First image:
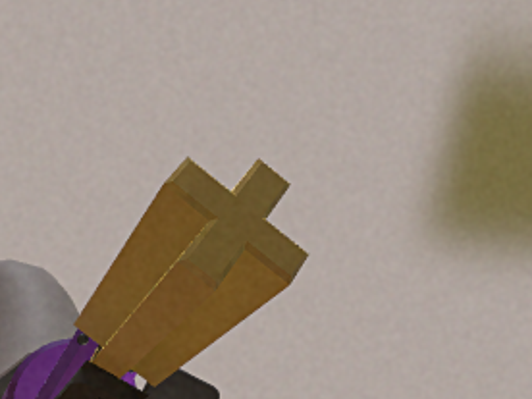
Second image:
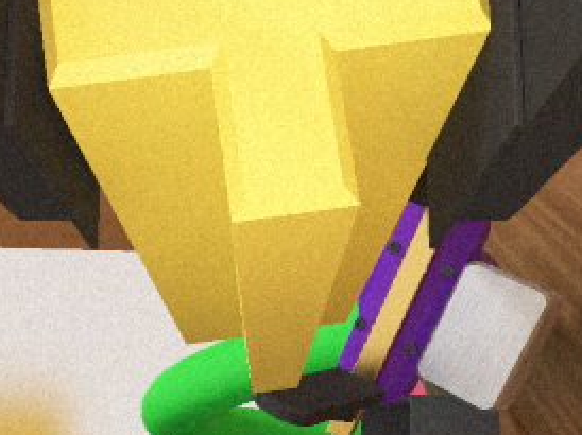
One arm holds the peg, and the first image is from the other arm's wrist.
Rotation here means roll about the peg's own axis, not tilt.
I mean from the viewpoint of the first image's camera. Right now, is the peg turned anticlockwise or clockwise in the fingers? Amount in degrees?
8° clockwise

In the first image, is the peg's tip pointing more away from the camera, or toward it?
toward
